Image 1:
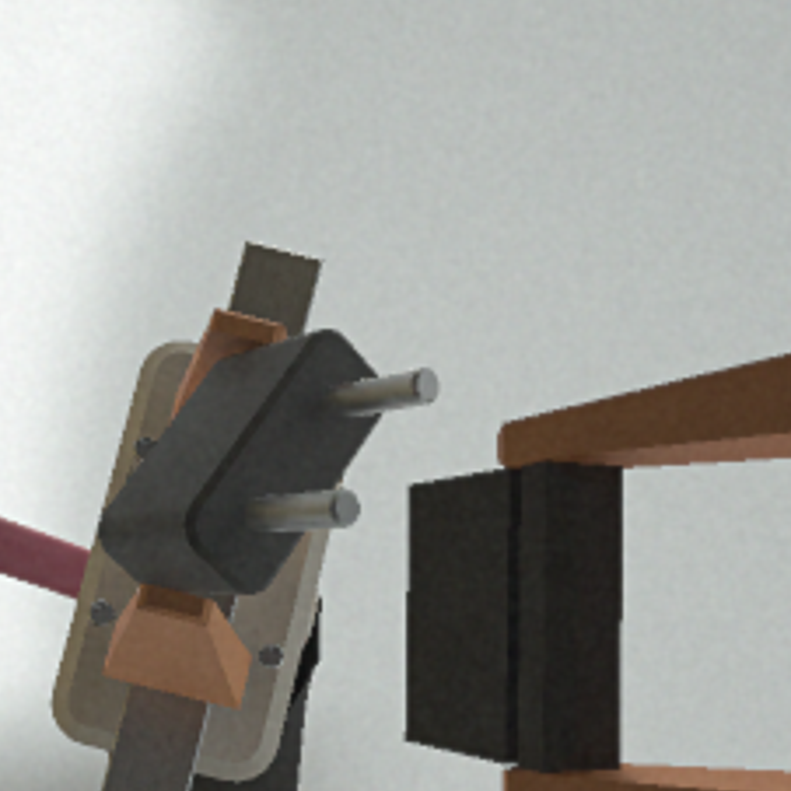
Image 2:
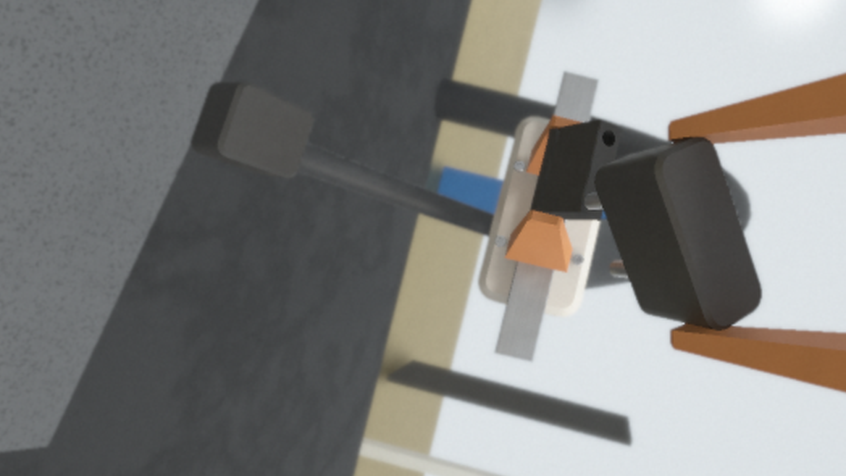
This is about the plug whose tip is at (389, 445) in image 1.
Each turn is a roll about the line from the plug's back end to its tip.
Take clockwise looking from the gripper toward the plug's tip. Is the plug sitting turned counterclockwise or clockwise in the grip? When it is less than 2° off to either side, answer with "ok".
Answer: Counterclockwise
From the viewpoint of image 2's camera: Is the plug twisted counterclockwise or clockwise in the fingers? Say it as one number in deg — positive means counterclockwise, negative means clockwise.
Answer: +22.2
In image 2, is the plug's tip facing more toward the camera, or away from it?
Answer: Away
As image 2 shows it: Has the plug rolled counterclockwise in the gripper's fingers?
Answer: Yes
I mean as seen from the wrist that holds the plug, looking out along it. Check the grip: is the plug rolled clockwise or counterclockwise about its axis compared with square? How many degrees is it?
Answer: 22.2° counterclockwise
